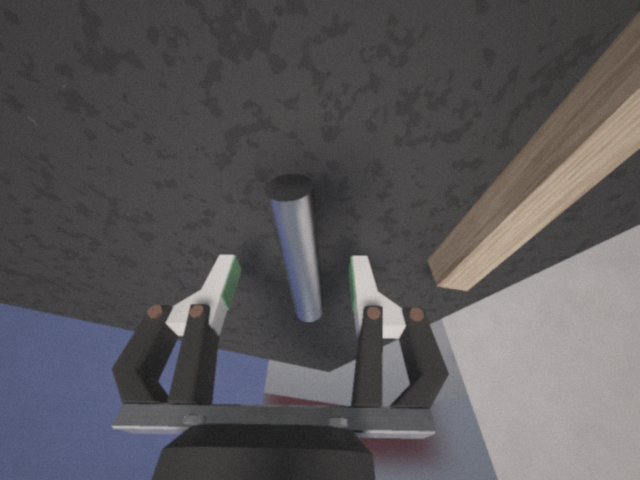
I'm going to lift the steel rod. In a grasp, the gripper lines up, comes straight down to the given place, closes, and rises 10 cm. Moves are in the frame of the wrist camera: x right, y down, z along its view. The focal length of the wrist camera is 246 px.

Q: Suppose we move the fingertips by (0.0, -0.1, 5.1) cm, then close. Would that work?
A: Yes.

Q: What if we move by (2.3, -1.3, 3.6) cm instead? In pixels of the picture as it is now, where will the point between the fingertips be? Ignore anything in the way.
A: (338, 236)
